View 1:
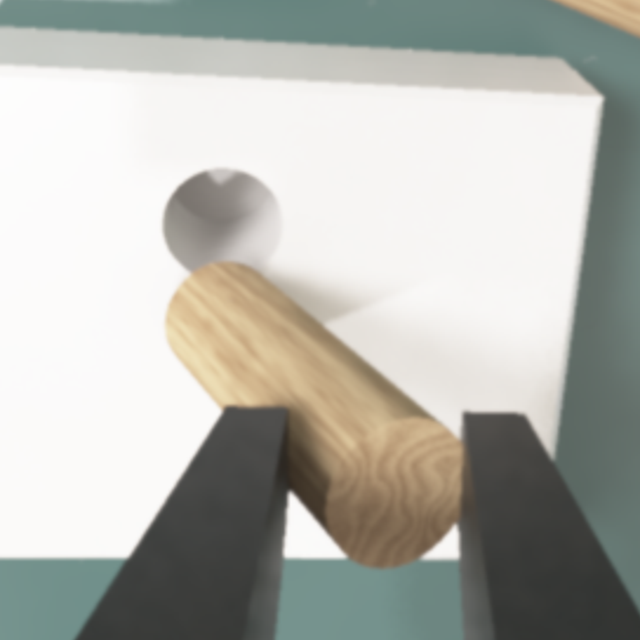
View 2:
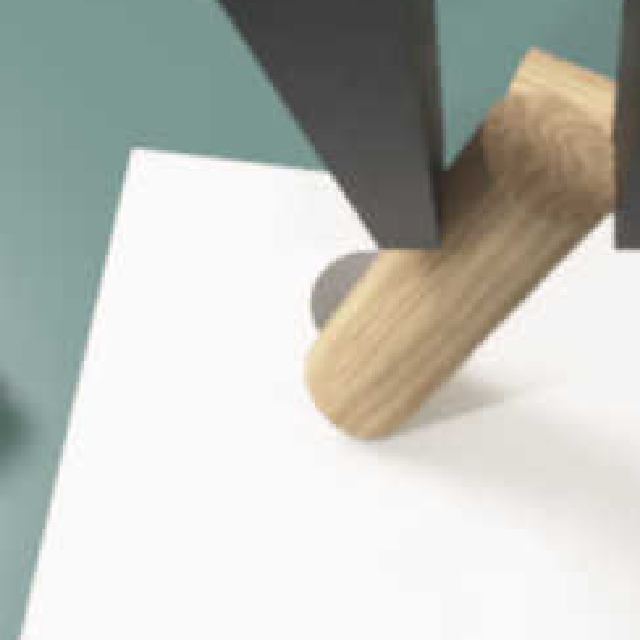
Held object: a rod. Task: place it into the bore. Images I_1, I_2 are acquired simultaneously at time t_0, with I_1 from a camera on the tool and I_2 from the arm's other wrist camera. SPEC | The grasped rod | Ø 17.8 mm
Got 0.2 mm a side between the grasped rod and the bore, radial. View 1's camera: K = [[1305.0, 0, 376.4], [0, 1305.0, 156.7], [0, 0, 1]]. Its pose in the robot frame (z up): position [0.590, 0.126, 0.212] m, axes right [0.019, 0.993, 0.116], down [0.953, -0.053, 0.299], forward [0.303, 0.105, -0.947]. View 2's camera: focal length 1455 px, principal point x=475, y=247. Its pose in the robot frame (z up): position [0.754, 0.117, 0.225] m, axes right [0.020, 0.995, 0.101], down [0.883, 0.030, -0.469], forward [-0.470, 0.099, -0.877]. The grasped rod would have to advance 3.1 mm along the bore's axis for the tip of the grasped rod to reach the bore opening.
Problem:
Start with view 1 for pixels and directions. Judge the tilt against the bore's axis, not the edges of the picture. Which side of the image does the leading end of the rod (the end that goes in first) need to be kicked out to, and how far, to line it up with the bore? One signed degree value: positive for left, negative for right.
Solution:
-19°
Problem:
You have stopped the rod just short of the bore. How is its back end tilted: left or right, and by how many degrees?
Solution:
Right, 19°
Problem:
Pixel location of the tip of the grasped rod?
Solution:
x=221, y=318
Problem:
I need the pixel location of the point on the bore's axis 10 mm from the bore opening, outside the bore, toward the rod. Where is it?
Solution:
x=222, y=249
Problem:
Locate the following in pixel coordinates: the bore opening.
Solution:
x=222, y=225
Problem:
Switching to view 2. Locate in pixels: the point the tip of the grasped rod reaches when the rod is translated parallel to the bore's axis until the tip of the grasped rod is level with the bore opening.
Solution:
x=361, y=388
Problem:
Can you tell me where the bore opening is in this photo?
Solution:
x=369, y=303
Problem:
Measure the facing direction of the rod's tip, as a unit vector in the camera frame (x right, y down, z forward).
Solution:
[-0.42, 0.48, 0.77]
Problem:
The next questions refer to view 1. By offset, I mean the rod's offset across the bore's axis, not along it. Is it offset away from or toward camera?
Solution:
Away
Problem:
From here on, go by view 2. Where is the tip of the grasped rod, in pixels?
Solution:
x=361, y=379
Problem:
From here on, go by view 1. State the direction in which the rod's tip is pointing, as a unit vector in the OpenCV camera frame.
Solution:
[-0.43, -0.21, 0.88]
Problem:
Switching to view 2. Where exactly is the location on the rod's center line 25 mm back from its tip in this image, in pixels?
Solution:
x=430, y=301
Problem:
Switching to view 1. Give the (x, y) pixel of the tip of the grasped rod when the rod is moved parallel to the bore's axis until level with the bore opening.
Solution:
x=221, y=309
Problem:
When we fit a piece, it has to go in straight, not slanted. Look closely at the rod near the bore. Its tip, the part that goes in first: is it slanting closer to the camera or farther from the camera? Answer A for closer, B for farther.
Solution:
B
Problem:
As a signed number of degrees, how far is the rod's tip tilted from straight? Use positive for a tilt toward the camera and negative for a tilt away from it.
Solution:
-4°
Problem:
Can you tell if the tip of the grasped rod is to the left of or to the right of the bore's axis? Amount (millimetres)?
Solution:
Left, 0.4 mm
